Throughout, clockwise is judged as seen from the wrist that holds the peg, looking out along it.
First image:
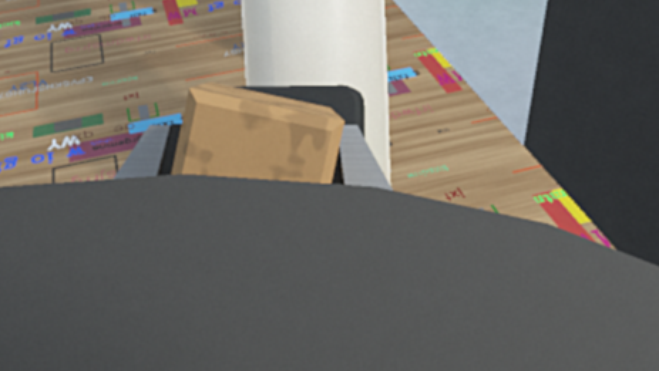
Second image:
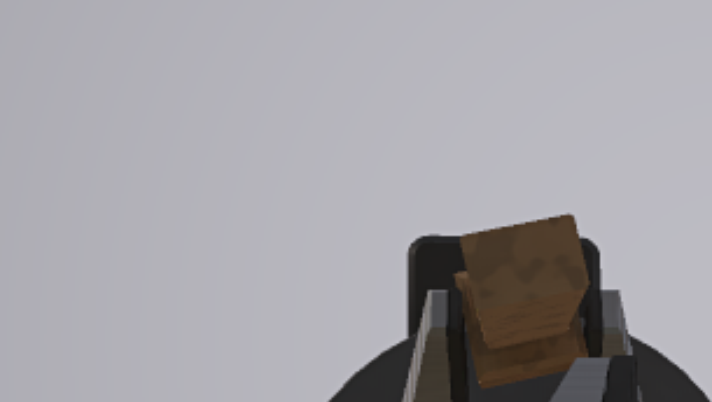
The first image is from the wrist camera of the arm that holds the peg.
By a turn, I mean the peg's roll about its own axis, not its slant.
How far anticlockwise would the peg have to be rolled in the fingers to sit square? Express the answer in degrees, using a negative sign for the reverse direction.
12
